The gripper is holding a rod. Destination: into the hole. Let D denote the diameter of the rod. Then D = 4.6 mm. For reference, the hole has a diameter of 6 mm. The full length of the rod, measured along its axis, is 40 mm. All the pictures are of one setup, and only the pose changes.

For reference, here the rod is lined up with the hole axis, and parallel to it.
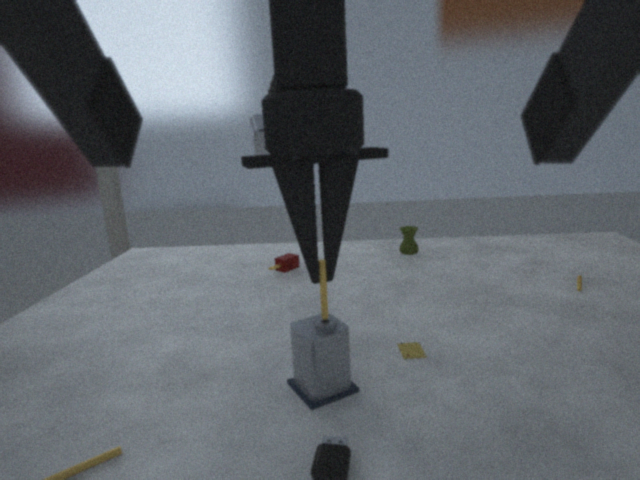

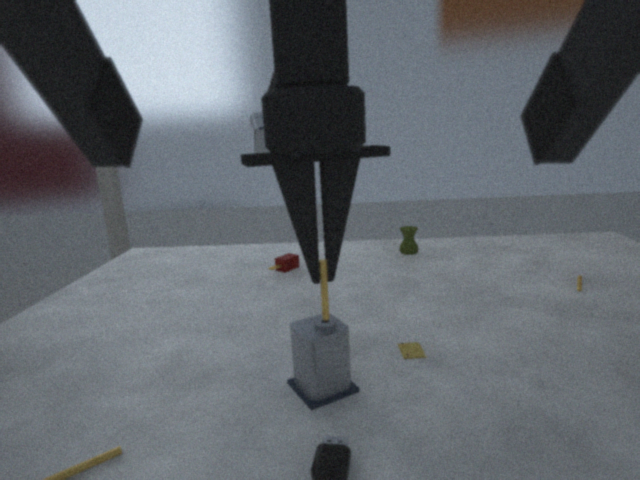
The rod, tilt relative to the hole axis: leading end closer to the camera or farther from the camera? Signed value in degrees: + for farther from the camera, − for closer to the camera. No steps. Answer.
0
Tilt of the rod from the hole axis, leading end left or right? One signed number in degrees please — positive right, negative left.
0
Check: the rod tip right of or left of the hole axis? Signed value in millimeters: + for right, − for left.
0.5
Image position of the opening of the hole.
(325, 321)
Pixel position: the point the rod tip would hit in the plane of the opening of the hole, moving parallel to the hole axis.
(326, 324)

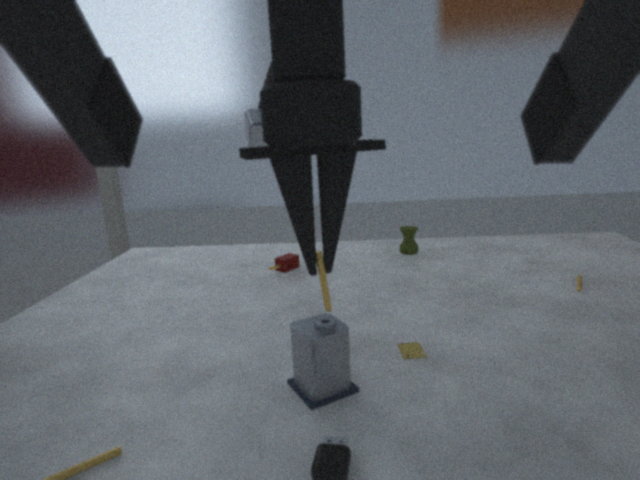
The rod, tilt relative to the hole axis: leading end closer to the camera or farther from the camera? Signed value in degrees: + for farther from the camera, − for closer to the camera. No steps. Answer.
-4
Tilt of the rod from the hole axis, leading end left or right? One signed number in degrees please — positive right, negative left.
7
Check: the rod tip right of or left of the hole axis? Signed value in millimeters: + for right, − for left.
2.7
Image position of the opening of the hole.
(325, 321)
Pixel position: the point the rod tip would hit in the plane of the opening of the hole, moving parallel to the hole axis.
(329, 320)

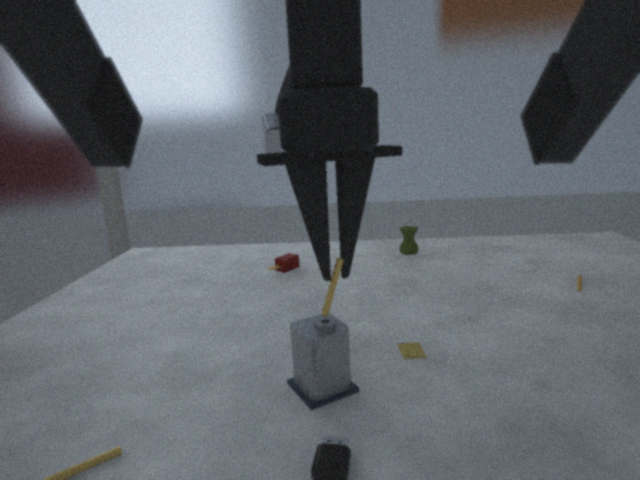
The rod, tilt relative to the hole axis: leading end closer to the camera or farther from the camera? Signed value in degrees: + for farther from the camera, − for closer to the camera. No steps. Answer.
-1
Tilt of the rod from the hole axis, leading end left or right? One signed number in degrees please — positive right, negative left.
-18
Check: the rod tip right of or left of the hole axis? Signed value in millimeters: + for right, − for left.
-0.5
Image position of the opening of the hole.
(325, 321)
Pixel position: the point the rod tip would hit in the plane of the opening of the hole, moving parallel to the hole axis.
(324, 320)

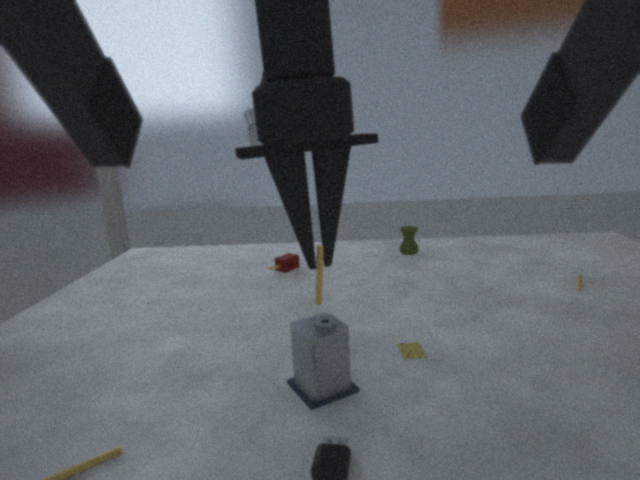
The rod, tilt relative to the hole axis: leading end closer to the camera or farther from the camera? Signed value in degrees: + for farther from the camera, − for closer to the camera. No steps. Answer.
-1
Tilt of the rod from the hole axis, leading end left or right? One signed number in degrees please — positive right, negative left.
-5
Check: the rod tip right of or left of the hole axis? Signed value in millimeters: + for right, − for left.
-4.0
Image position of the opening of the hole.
(325, 321)
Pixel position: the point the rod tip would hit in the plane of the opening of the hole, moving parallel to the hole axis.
(318, 315)

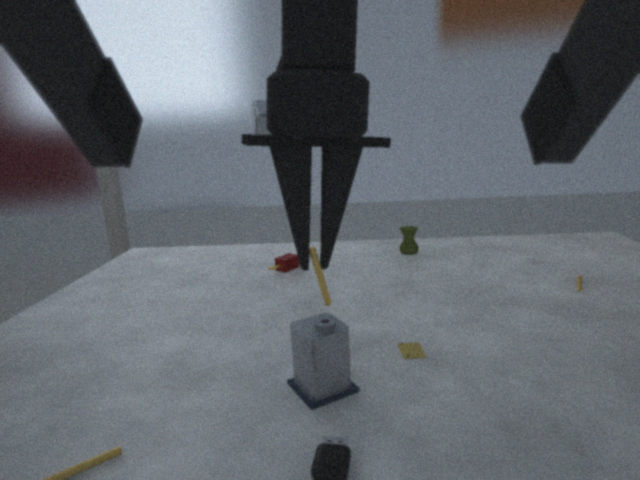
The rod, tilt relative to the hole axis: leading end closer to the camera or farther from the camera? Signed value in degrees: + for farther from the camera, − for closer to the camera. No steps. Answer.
2
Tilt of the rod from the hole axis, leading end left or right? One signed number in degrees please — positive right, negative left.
12
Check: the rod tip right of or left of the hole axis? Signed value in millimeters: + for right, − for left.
2.9
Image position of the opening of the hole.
(325, 321)
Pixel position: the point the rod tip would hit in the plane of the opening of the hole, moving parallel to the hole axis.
(329, 321)

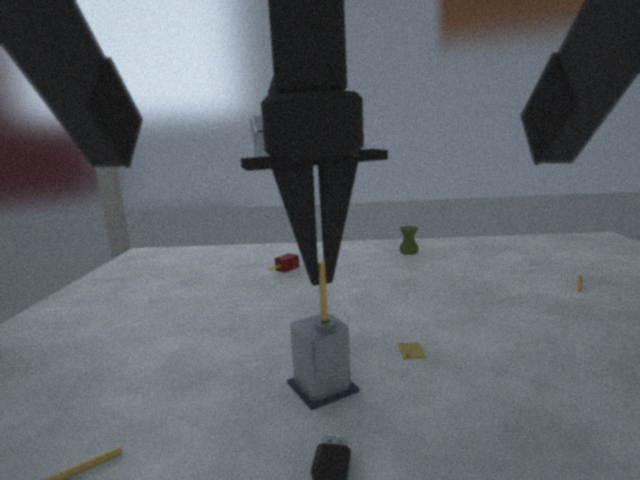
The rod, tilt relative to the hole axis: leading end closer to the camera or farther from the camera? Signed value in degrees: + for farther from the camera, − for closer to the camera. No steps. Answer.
0
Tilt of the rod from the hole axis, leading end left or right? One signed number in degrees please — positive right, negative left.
0
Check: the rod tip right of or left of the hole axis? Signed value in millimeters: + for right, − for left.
-0.4
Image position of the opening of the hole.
(325, 321)
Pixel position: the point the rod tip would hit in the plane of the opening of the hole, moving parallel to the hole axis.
(324, 321)

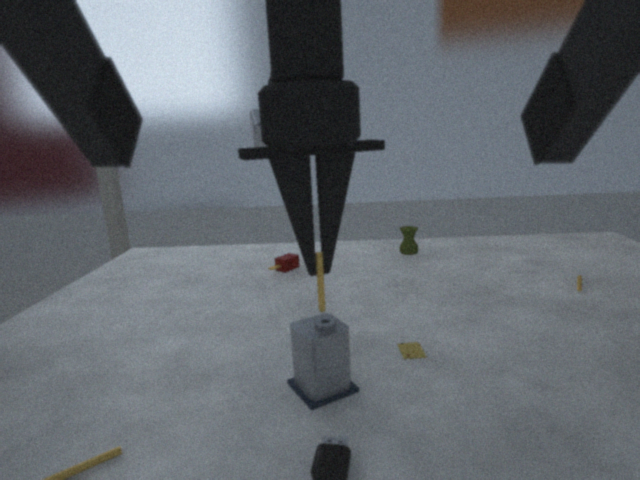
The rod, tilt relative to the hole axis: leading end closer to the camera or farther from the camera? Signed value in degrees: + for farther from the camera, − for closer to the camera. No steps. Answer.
0
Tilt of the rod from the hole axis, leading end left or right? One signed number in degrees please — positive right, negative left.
0
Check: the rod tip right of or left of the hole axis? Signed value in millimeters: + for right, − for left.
-1.6
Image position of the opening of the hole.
(325, 321)
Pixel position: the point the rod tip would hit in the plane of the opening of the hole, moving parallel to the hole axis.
(322, 320)
